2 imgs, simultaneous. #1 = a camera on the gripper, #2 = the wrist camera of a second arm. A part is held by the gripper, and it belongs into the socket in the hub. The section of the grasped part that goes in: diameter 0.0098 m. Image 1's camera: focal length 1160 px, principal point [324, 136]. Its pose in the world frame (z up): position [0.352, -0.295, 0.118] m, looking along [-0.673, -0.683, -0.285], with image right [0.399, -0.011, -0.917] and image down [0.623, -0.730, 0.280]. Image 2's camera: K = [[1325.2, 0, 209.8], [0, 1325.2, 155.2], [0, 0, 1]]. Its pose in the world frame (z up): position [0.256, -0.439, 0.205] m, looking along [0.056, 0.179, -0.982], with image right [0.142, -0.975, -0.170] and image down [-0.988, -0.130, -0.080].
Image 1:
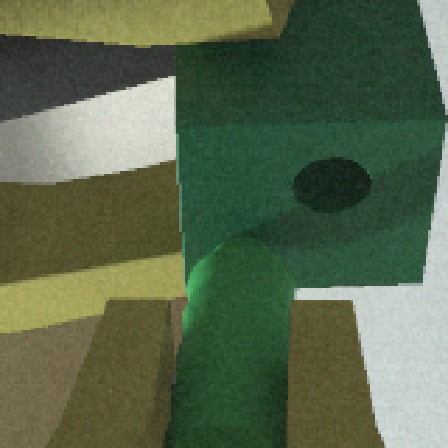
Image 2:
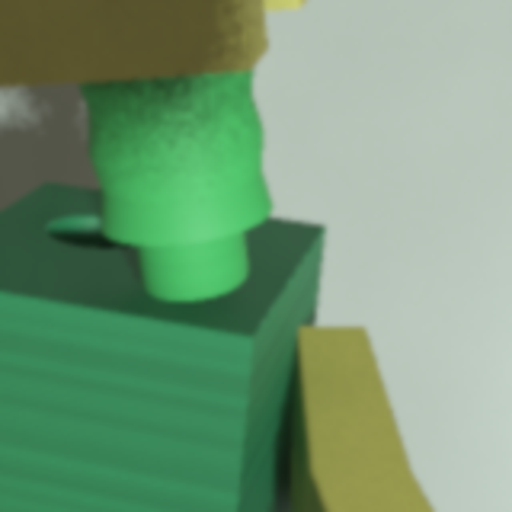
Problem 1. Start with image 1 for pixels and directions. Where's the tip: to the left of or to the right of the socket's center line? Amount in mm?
Left, 12.8 mm
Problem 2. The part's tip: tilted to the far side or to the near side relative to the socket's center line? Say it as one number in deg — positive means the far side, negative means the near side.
11.5
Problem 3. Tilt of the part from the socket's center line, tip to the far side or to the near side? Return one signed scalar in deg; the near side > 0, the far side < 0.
-11.5
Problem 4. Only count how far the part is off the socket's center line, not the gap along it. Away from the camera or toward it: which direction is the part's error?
Away from the camera.
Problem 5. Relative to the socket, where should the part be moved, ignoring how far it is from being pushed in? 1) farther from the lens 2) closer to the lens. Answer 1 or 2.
2
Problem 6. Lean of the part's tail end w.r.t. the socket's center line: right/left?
Left
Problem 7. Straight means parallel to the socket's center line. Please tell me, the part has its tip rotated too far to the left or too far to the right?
Too far to the right.
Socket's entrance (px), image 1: [331, 186]
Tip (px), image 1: [243, 263]
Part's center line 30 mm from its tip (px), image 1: [229, 423]
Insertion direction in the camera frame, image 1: [-0.09, -0.68, 0.73]
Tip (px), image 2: [195, 279]
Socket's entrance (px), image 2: [97, 231]
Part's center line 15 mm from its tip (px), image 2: [173, 121]
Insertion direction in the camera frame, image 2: [-0.08, 0.96, 0.25]
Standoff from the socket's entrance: 1.1 mm
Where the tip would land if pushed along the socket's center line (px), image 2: [194, 290]
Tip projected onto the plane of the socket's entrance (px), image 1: [243, 257]
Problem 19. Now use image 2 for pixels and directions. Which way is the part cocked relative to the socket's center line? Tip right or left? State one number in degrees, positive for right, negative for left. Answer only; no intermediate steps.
12.2
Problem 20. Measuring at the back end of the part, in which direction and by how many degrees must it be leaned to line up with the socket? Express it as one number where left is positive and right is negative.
-12.2°
